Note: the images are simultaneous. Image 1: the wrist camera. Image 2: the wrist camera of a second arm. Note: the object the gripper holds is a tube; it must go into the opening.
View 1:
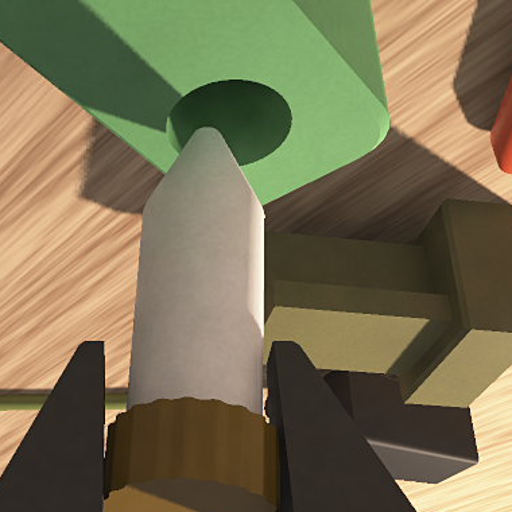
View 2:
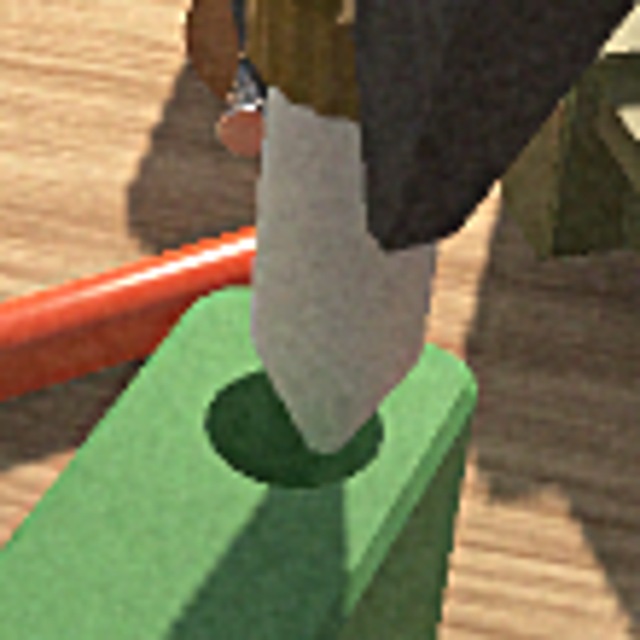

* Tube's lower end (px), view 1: (207, 137)
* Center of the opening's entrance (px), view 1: (228, 126)
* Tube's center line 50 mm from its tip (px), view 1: (191, 463)
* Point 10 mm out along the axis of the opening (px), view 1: (232, 183)
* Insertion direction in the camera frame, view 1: [0.00, -0.89, 0.45]
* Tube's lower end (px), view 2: (325, 437)
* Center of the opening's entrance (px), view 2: (294, 425)
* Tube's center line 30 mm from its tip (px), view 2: (352, 202)
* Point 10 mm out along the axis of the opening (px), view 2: (301, 346)
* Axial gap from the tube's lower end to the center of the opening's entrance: 0.3 mm
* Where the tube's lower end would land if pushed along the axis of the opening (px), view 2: (324, 440)
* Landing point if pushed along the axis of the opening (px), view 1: (206, 135)
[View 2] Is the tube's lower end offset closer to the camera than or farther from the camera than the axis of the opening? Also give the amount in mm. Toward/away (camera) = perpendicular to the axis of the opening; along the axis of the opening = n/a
Closer, 1.6 mm
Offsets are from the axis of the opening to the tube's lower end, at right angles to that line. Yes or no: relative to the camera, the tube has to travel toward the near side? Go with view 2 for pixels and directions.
No
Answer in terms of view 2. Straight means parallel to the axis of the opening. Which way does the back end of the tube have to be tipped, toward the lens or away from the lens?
Away from the lens
